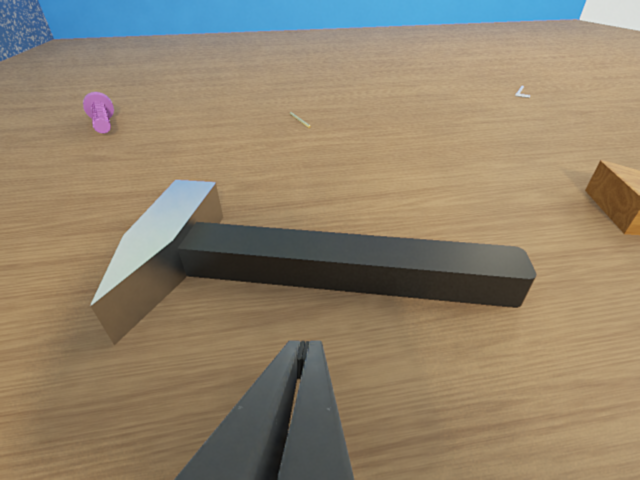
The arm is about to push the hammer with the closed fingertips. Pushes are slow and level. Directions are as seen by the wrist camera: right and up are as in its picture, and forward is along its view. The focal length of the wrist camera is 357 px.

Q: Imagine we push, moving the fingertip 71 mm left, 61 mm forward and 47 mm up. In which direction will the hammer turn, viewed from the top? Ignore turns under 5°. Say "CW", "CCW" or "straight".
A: CCW

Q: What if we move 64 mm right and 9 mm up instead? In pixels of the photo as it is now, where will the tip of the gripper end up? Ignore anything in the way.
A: [449, 328]

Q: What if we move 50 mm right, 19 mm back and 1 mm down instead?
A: [429, 365]
